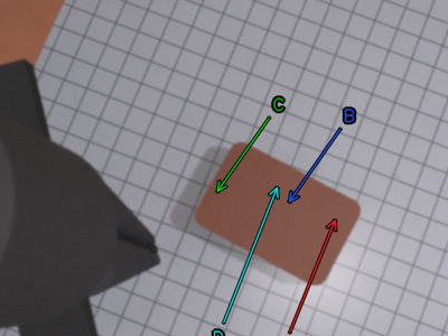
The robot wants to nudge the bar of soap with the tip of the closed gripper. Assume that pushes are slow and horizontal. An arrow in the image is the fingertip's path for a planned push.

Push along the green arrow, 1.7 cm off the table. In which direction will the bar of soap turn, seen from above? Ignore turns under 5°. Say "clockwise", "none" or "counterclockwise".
counterclockwise
